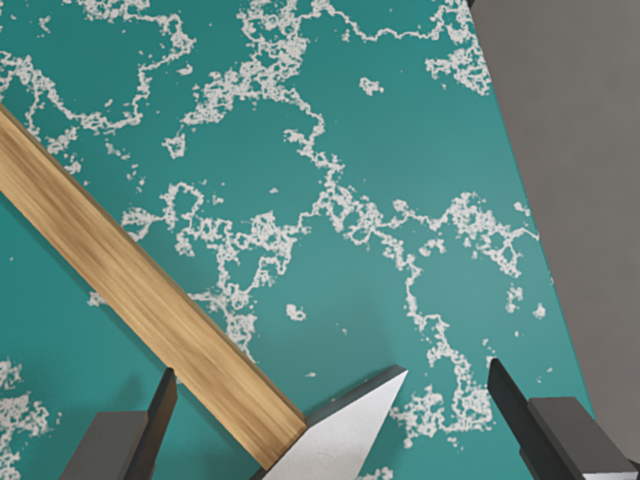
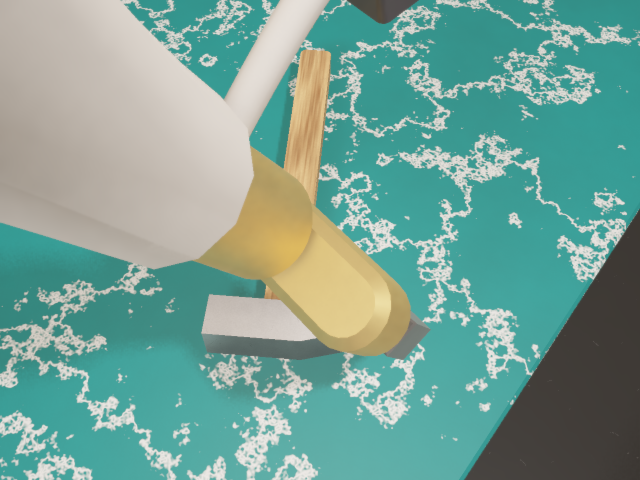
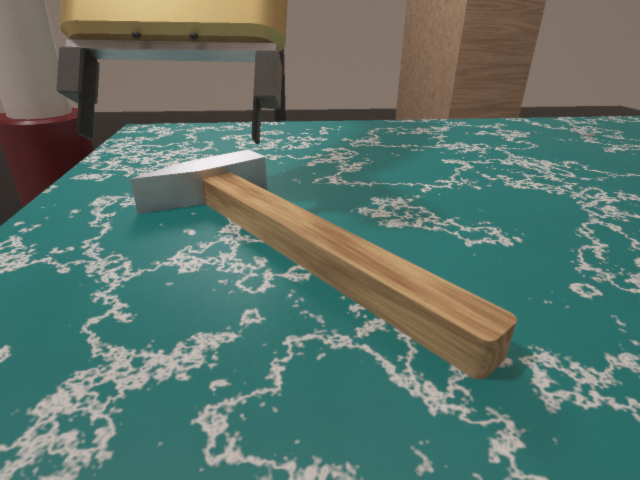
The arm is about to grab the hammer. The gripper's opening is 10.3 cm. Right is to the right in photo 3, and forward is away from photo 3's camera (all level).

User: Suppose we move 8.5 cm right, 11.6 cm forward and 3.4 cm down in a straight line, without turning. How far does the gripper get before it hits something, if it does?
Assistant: All the way
